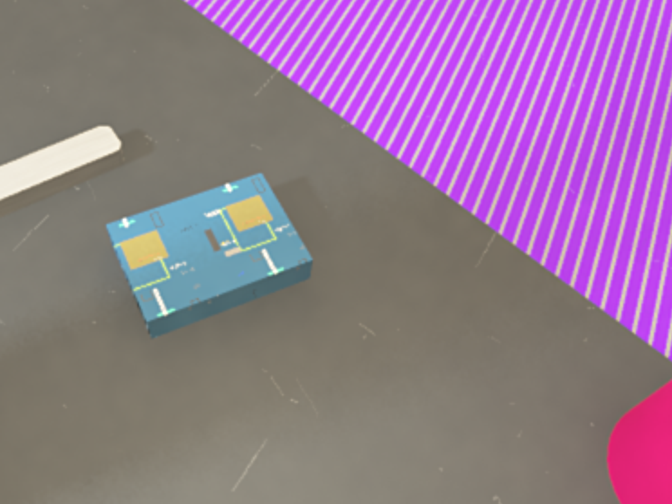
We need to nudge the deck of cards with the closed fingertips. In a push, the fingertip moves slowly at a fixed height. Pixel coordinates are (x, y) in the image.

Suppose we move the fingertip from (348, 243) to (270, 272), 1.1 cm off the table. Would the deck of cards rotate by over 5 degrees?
Yes
